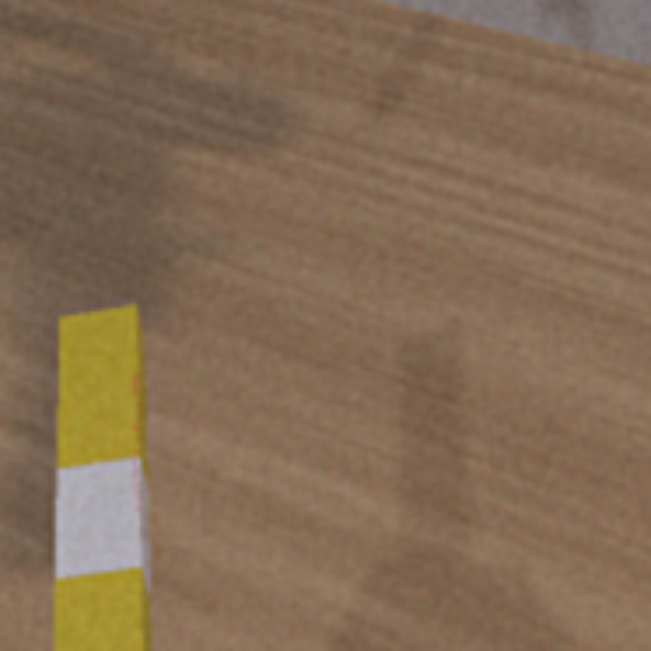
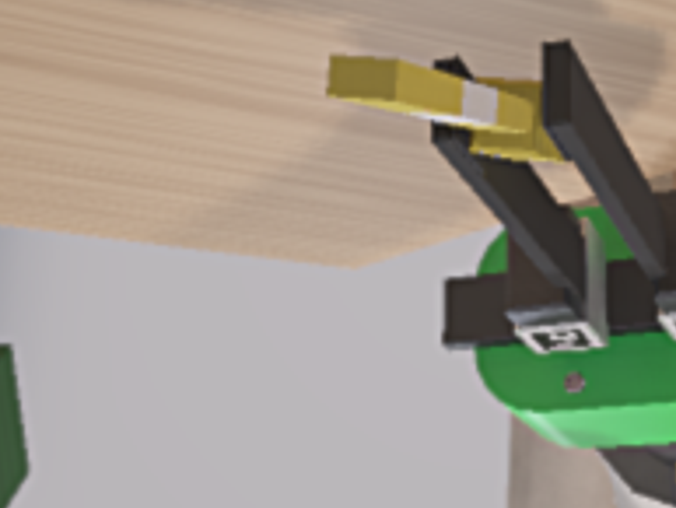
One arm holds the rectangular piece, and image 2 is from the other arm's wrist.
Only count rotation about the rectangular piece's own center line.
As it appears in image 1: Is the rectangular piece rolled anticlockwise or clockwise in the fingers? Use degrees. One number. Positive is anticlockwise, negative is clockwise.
12
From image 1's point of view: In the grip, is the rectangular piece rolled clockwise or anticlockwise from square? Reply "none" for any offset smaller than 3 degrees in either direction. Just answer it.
anticlockwise
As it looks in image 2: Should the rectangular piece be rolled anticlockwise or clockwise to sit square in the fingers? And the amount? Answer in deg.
anticlockwise, 12 degrees
